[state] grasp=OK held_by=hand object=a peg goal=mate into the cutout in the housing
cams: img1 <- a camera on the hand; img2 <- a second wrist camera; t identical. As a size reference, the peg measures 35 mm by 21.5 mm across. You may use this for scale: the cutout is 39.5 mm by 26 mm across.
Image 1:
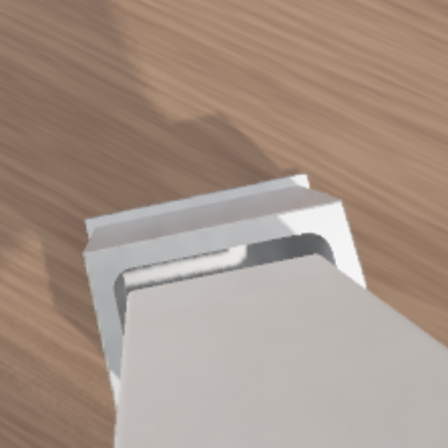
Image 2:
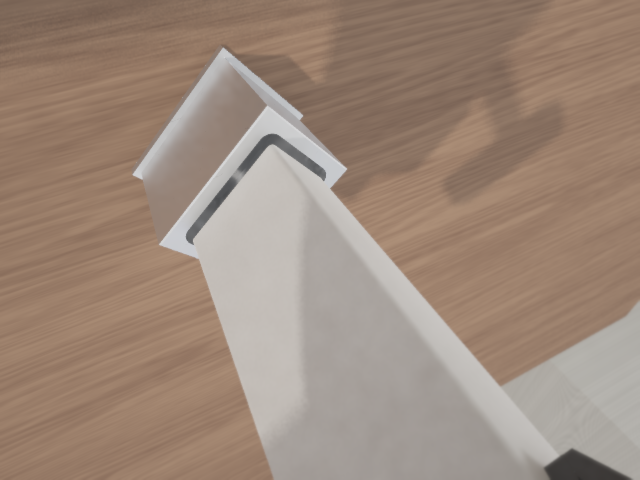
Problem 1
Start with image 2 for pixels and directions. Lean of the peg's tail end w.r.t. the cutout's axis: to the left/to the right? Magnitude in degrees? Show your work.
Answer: Tip at [257, 207]
50 mm back along its center line: [340, 351]
If it were straight, that would be at [341, 351]
The difference has a component of 0.1 px to the left
At about 5.14 px/mm, that's 0.1 / 5.14 = 0.0 mm
Its tail end leans asin(0.0 / 50) = 0° that way
=> 0°
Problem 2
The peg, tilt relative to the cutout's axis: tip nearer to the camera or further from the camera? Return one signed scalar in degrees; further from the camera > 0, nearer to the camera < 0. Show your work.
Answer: Tip at [257, 207]
50 mm back along its center line: [340, 351]
If it were straight, that would be at [341, 351]
The difference has a component of 0.5 px nearer to the camera
At about 2.34 px/mm, that's 0.5 / 2.34 = 0.2 mm
Its tail end leans asin(0.2 / 50) = 0° that way
=> 0
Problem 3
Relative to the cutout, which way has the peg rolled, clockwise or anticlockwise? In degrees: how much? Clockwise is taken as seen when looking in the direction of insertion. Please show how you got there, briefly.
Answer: Across its tip, its midline runs from [223, 248] to [294, 163]
Matched to the cutout, that would run from [223, 248] to [294, 163]
So it's rolled about 0°
=> 0°
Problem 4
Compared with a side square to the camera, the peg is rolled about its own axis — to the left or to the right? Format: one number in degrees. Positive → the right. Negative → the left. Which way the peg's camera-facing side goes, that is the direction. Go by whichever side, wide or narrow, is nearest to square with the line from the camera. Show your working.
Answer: Across its tip, its midline runs from [223, 248] to [294, 163]
Square to the camera, that would run from [206, 236] to [307, 179]
So it's rolled about 26° to the left
=> -26
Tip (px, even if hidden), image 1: [238, 336]
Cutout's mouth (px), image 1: [236, 327]
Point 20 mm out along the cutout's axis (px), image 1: [251, 360]
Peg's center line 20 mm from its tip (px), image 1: [254, 371]
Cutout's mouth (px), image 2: [258, 205]
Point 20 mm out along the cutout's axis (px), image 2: [284, 250]
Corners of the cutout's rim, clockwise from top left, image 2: [269, 128], [330, 173], [249, 266], [180, 240]
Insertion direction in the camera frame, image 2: [-0.41, -0.61, 0.68]
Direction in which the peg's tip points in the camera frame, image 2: [-0.41, -0.60, 0.68]
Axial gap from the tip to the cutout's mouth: 1.7 mm
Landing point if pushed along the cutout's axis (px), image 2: [255, 204]
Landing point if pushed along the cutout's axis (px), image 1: [237, 333]
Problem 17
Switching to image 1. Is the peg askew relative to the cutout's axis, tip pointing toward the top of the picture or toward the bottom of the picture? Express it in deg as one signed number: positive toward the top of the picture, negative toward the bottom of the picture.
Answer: 0
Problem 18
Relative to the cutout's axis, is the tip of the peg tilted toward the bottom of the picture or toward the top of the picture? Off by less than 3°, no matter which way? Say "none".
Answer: none
